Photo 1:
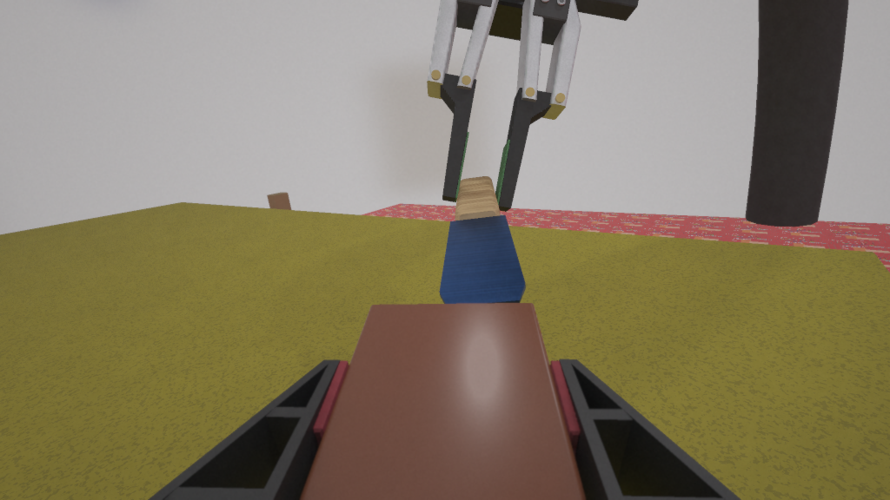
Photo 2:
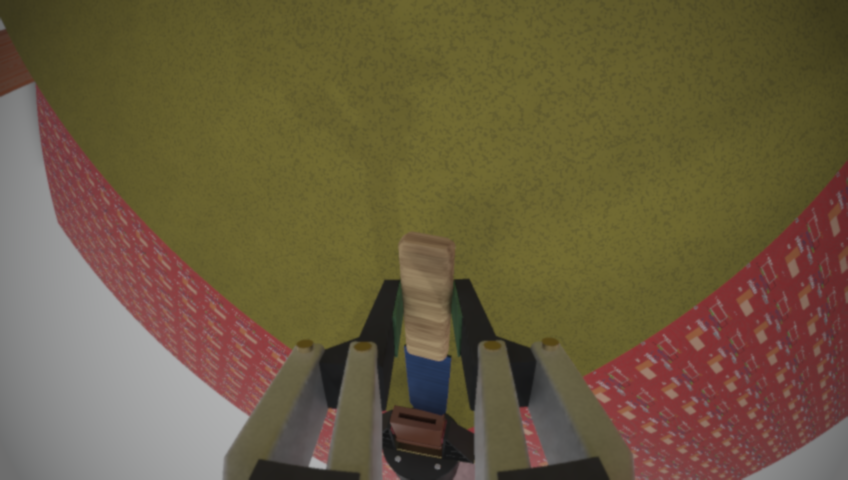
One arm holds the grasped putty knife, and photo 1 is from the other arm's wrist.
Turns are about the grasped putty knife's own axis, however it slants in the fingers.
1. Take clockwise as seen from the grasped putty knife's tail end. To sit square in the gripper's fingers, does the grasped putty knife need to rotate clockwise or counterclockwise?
Counterclockwise

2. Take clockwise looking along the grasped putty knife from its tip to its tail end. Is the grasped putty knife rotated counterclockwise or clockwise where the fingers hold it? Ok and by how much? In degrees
Counterclockwise, 17.8 degrees
